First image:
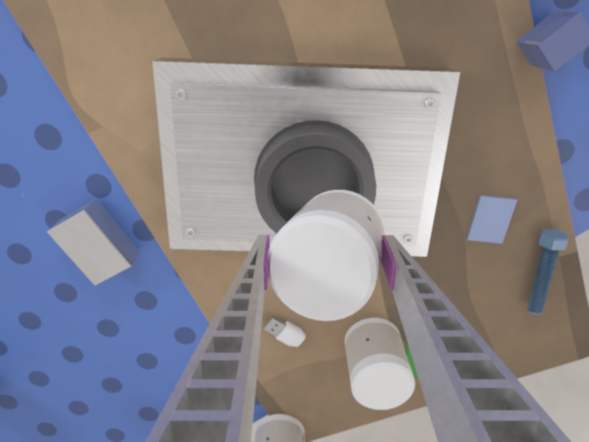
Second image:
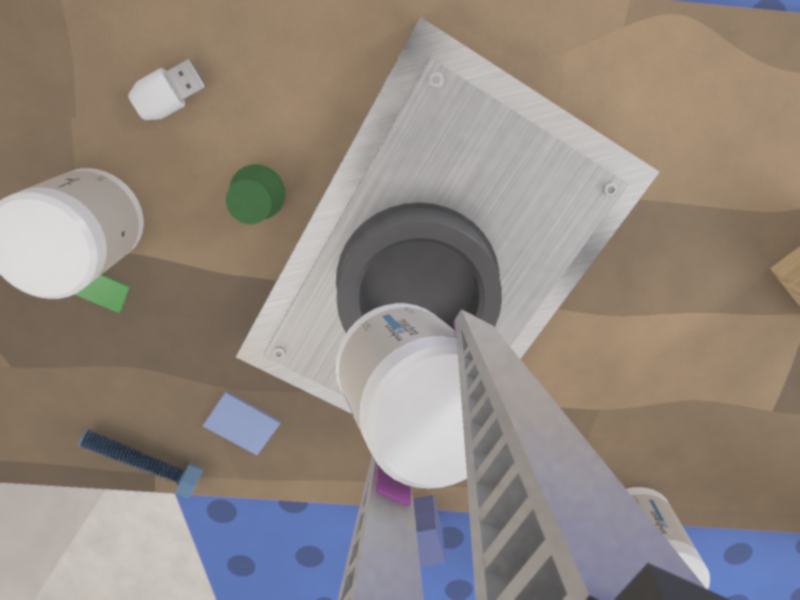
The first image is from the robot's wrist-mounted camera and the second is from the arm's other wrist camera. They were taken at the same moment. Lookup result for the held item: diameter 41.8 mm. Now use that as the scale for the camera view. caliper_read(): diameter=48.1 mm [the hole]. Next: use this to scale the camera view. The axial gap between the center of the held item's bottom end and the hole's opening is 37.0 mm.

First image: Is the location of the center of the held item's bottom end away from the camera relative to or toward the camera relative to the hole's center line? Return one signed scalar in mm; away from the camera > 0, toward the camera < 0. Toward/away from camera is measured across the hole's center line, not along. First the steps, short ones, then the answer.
The first image: leading end at (340, 232), hole at (315, 193)
The second image: leading end at (395, 361), hole at (419, 301)
Let g be the gap along the axis, d the offset away from the first image's camera, and s the offset to the right in the first image
s ≈ 9.4 mm
In the first image it looks 19.8 mm out along the axis: 0.37 g + 0.93 d - 0.05 s = 19.8
In the second image it looks 19.8 mm out along the axis: 0.39 g - 0.37 d + 0.84 s = 19.8
Solving: g = 37.2 mm, d = 7.0 mm
Answer: 7.0

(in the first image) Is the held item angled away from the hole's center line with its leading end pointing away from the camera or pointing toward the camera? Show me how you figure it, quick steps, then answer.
Leading end at (340, 232)
30 mm back along its center line: (329, 253)
If it were straight, that would be at (347, 265)
The difference has a component of 12.9 px toward the camera
At about 2.11 px/mm, that's 12.9 / 2.11 = 6.1 mm
Its rear end leans asin(6.1 / 30) = 12° that way, so its leading end points away from the camera
Answer: Away

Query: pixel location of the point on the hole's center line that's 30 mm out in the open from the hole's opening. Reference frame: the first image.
(318, 216)

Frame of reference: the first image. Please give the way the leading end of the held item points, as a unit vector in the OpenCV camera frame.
[0.26, -0.26, 0.93]

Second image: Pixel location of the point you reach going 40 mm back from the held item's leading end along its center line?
(431, 406)

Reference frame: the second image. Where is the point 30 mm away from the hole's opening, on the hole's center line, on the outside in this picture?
(422, 334)

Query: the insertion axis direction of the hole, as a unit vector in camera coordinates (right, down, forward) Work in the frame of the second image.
[0.00, -0.39, 0.92]

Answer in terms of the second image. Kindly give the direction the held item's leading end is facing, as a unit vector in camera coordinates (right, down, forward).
[-0.27, -0.23, 0.94]

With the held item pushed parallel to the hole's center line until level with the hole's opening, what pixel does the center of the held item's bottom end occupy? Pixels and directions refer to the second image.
(395, 316)

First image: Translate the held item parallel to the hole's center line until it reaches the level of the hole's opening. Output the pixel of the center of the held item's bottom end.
(334, 201)

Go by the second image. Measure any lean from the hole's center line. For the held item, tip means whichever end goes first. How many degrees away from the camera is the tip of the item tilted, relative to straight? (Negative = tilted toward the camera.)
8°

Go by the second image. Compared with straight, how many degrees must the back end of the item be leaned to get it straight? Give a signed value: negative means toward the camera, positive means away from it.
+8°
